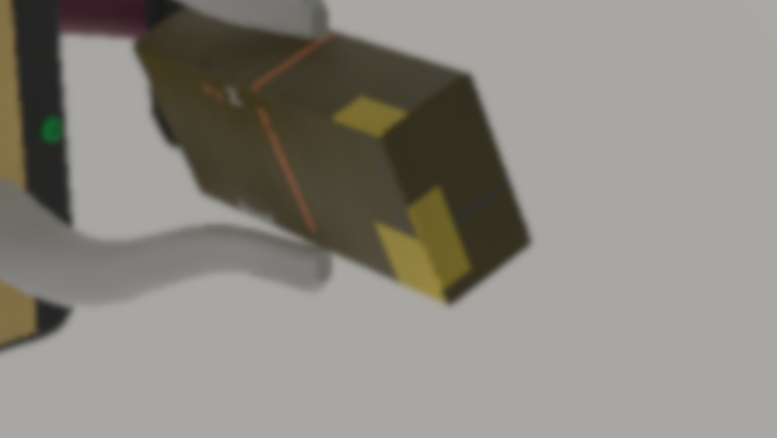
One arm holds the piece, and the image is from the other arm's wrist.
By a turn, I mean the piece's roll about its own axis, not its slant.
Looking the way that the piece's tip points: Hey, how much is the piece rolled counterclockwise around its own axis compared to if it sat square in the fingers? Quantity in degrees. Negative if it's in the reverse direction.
-23.8

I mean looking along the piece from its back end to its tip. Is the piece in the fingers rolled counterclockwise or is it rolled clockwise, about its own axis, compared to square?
Clockwise
